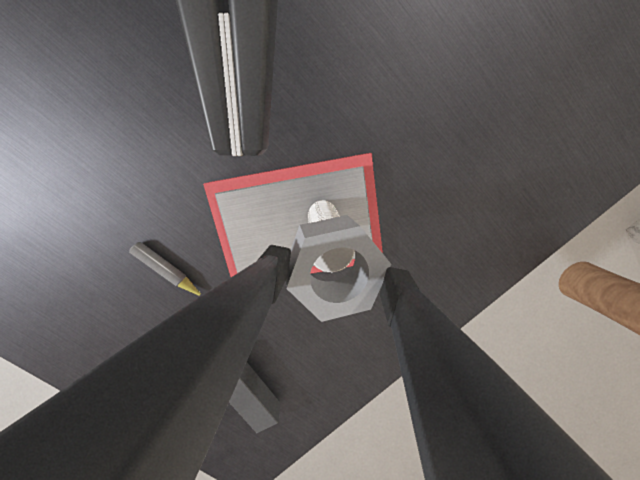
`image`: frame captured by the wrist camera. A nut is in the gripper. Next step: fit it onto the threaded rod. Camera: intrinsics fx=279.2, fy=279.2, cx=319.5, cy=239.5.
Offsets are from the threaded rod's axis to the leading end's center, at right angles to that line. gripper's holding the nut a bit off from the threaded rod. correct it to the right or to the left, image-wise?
to the right
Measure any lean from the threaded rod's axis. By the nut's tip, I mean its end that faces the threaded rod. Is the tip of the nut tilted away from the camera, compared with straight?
No
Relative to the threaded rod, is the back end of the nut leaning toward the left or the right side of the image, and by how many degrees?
Toward the right side, 7 degrees
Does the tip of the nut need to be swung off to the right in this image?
Yes.
